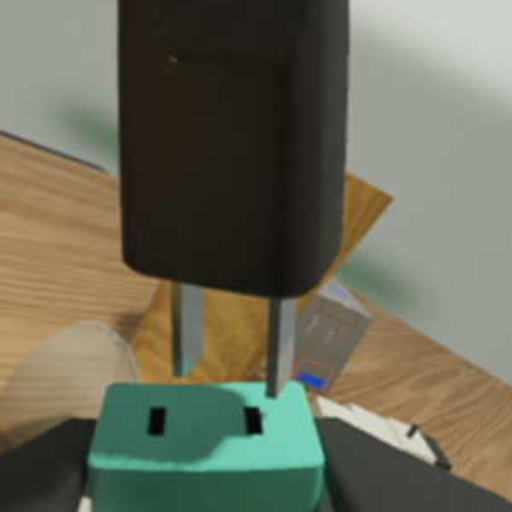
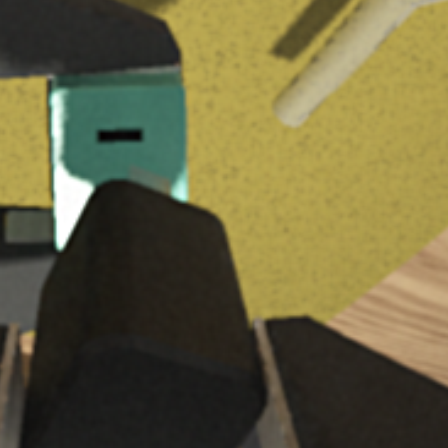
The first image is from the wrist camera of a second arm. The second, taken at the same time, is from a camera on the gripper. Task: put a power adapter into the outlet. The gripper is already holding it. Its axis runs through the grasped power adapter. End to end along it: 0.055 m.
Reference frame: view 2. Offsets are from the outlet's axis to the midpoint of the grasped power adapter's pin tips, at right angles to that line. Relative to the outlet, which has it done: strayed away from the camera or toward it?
away
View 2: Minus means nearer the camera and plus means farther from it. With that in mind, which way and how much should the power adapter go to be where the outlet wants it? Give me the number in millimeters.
-3.6 mm
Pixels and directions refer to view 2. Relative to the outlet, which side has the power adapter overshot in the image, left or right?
Right
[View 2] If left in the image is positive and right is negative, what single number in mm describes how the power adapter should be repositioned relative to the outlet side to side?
+0.8 mm
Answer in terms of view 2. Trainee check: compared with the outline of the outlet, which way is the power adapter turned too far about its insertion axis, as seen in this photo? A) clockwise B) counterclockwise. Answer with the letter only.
A
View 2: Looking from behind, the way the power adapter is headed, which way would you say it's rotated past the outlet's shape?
Clockwise.
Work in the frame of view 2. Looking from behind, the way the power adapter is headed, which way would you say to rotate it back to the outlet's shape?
Counterclockwise.
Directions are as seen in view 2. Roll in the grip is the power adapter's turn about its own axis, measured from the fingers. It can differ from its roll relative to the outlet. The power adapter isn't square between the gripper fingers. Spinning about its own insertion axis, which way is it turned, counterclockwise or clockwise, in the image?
clockwise
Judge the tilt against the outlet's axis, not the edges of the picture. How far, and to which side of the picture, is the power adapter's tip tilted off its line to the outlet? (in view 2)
2° to the right
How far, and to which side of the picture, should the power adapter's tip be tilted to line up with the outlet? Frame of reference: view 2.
2° to the left
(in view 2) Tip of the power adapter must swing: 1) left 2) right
1
